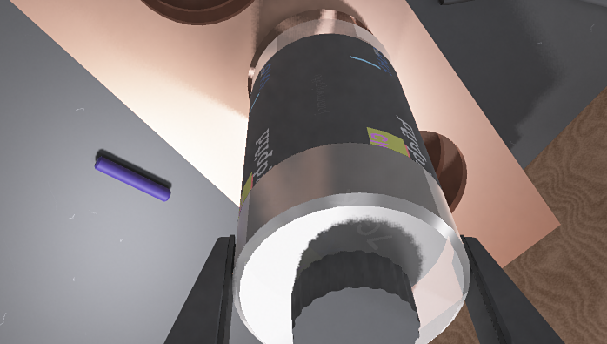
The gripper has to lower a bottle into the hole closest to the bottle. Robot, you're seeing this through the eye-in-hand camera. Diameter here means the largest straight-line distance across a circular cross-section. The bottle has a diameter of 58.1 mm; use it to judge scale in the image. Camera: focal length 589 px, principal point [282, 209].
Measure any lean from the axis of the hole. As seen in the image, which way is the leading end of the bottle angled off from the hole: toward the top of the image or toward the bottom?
top

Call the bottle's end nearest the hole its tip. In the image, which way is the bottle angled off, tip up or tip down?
Tip up

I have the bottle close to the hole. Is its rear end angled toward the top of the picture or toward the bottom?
Bottom

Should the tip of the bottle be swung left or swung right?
It should be swung left.

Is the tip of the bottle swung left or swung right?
It's swung right.

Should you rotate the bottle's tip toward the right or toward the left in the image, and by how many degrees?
Toward the left, 11°
